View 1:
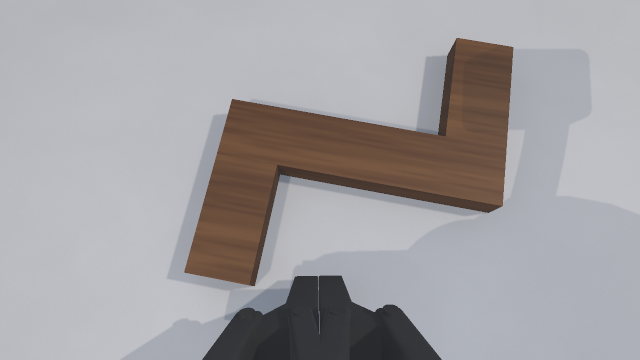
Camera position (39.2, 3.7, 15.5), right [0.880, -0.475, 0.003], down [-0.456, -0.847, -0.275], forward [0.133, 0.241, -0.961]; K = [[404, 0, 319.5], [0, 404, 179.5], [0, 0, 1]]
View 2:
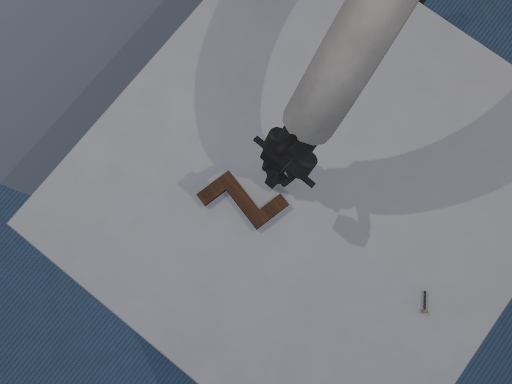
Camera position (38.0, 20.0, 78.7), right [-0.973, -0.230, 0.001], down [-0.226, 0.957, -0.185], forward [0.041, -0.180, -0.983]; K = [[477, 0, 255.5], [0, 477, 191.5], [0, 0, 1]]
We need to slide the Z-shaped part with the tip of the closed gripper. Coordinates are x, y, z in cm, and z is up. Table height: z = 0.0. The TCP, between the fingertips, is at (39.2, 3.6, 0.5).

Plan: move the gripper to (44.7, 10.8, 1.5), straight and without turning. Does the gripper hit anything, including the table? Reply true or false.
true
